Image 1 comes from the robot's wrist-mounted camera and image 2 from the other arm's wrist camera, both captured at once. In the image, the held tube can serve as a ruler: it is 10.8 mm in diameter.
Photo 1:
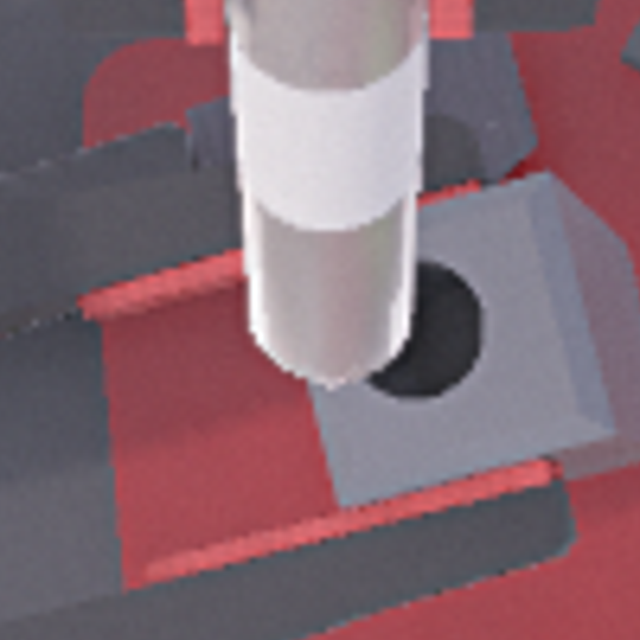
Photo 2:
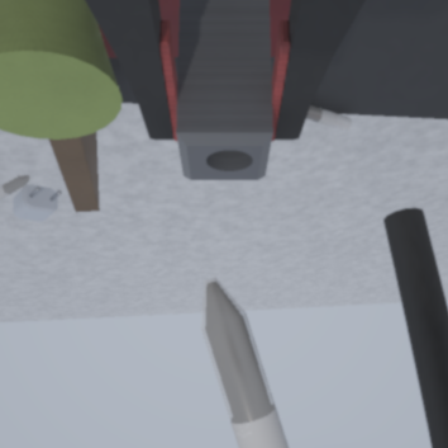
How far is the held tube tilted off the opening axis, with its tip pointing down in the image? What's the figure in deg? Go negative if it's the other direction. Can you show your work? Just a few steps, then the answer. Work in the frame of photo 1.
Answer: Tip at x=331, y=368
30 mm back along its center line: x=329, y=163
If it were straight, that would be at x=227, y=342
The difference has a component of 180.7 px up in the image
At about 16.7 px/mm, that's 180.7 / 16.7 = 10.8 mm
Its back end leans asin(10.8 / 30) = 21° that way, so its tip points down in the image
Final answer: 21
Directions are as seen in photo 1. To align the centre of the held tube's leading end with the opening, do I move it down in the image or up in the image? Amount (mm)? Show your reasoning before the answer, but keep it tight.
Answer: Tip at x=331, y=368, opening at x=414, y=329
Gap along the axis ≈ 30.0 mm
Pushed straight in, it lands at x=407, y=387
Its miss has a component of 58.4 px down in the image
Scale that way ≈ 12.37 px/mm
Offset = 58.4 / 12.37 = 4.7 mm
Final answer: 4.7 mm up
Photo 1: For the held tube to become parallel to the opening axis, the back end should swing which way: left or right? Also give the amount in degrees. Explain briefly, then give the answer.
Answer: Tip at x=331, y=368
30 mm back along its center line: x=329, y=163
If it were straight, that would be at x=227, y=342
The difference has a component of 92.2 px right
At about 16.28 px/mm, that's 92.2 / 16.28 = 5.7 mm
Its back end leans asin(5.7 / 30) = 11° that way, so its tip points left
Final answer: 11 deg left
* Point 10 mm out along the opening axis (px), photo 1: x=391, y=321
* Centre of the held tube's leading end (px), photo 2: x=210, y=279
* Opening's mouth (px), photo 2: x=229, y=161
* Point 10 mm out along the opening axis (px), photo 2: x=229, y=199
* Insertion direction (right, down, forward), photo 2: [0.00, -0.96, 0.28]
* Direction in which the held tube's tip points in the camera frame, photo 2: [-0.30, -0.95, -0.01]
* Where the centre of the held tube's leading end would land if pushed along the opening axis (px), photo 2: x=211, y=158
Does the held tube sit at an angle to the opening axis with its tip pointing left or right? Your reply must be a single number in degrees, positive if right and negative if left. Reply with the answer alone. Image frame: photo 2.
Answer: -18
